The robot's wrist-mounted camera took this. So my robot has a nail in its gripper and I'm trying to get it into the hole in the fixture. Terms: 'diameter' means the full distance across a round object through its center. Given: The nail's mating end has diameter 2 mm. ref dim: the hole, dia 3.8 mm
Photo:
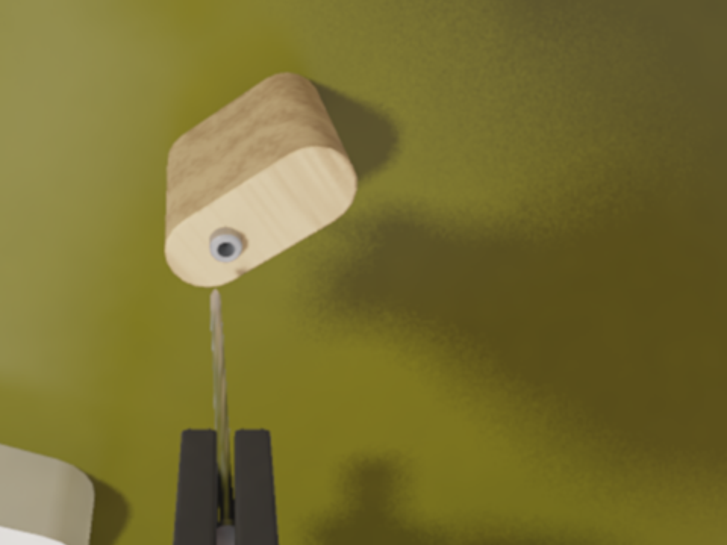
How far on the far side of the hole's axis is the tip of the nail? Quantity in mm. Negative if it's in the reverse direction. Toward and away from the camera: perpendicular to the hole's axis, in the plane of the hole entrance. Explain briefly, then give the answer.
Tip at [215, 289], hole at [226, 249]
Gap along the axis ≈ 6.7 mm
Pushed straight in, it lands at [213, 270]
Its miss has a component of 20.0 px farther from the camera
Scale that way ≈ 3.99 px/mm
Offset = 20.0 / 3.99 = 5.0 mm
Answer: 5.0
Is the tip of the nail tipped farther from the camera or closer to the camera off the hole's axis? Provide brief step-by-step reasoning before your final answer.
If it were straight, the nail would be seen about 36° from end-on
It's seen about 30° from end-on
Its rear end leans 36 - 30 = 6° closer to the camera, so its tip points farther from the camera
Answer: Farther
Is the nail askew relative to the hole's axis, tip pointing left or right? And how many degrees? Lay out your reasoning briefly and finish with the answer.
Tip at [215, 289]
50 mm back along its center line: [224, 465]
If it were straight, that would be at [229, 492]
The difference has a component of 3.1 px left
At about 7.05 px/mm, that's 3.1 / 7.05 = 0.4 mm
Its rear end leans asin(0.4 / 50) = 0° that way
Answer: 0°
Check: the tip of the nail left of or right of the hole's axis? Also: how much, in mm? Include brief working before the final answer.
Tip at [215, 289], hole at [226, 249]
Gap along the axis ≈ 6.7 mm
Pushed straight in, it lands at [213, 270]
Its miss has a component of 14.1 px left
Scale that way ≈ 4.78 px/mm
Offset = 14.1 / 4.78 = 2.9 mm
Answer: Left, 2.9 mm
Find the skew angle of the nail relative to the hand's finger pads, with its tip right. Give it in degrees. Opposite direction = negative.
-2
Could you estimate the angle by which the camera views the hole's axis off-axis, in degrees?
33°
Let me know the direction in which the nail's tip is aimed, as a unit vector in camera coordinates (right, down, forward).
[-0.04, -0.49, 0.87]
